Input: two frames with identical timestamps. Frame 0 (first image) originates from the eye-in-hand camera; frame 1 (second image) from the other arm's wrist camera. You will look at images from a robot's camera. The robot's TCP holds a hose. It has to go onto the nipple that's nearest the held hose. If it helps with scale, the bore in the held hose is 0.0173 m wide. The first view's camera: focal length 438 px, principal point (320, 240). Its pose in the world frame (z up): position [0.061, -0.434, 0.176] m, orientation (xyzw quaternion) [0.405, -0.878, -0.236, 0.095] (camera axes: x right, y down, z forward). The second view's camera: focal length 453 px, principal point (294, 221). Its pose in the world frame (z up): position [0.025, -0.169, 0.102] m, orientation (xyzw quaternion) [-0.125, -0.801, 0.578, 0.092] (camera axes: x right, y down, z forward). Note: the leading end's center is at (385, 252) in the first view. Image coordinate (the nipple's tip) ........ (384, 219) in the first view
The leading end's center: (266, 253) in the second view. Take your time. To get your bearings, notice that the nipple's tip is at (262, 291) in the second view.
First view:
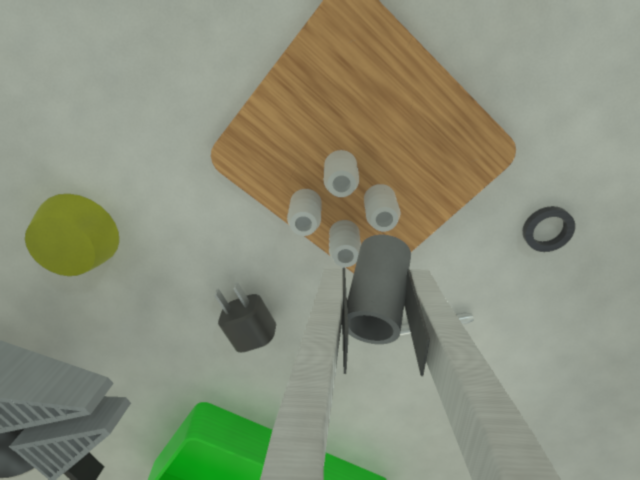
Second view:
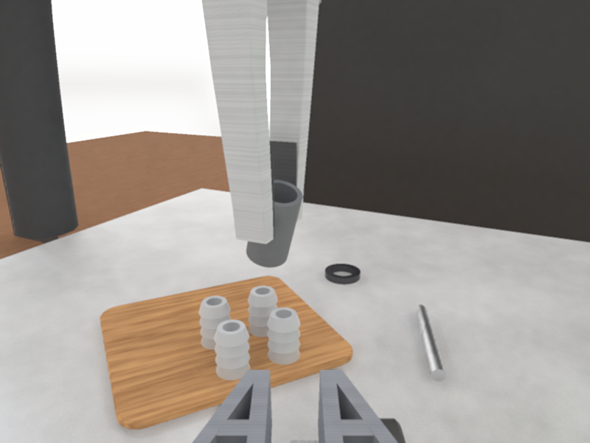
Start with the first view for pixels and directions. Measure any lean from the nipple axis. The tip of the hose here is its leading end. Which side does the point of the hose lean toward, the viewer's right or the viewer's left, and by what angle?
The viewer's right, 16.7°
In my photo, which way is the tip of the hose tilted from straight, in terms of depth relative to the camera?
Toward the camera
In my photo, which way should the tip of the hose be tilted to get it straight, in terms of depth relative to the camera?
Away from the camera
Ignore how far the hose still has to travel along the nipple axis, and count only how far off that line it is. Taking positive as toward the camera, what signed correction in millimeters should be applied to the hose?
+3.4 mm
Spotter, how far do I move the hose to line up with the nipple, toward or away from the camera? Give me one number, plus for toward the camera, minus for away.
+3.4 mm
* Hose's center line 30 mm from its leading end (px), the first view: (374, 307)
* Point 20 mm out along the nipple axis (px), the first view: (389, 239)
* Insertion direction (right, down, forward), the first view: [0.02, -0.49, 0.87]
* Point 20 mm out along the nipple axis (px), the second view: (261, 257)
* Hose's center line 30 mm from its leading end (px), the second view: (276, 208)
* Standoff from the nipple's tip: 24.1 mm
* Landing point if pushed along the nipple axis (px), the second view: (267, 293)
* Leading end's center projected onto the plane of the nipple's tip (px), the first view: (380, 226)
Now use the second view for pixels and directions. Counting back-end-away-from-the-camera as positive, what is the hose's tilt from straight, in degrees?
-19.6 degrees
